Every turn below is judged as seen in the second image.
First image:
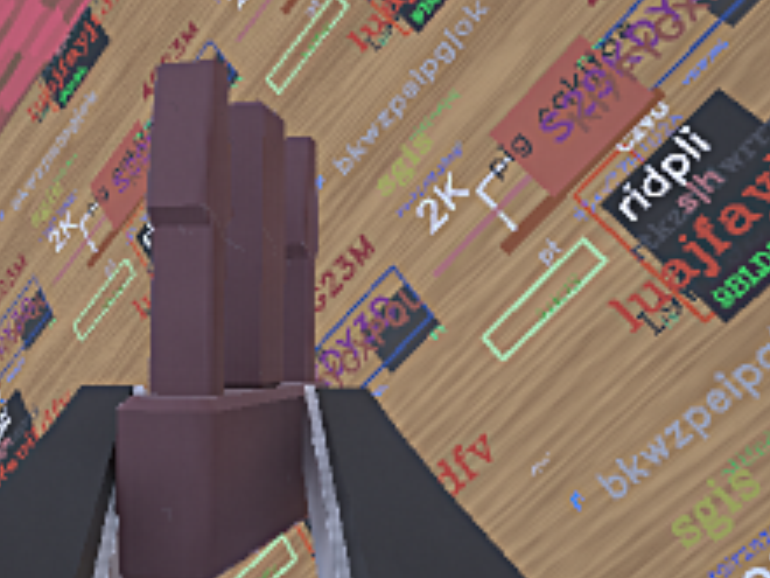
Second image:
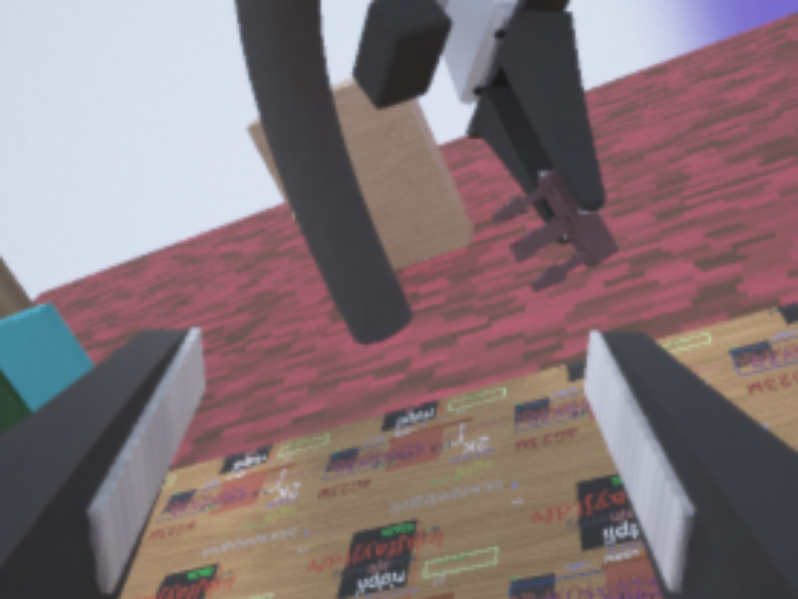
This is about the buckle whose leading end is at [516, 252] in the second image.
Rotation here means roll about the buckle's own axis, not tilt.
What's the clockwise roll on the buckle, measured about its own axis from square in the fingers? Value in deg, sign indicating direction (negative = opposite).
21
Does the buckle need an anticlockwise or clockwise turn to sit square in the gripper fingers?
Anticlockwise
